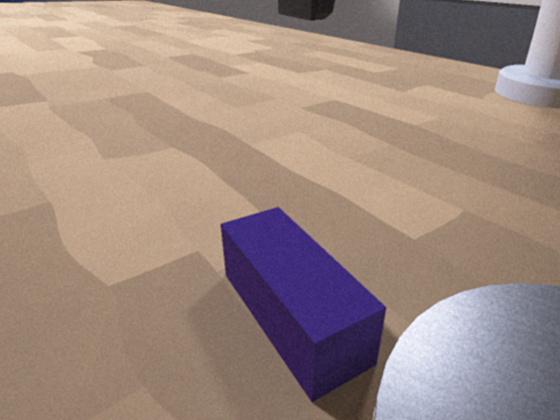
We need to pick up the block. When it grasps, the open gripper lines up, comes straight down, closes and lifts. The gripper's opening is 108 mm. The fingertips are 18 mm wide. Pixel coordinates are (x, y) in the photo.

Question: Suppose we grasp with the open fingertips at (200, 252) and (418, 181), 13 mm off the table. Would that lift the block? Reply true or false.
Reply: false
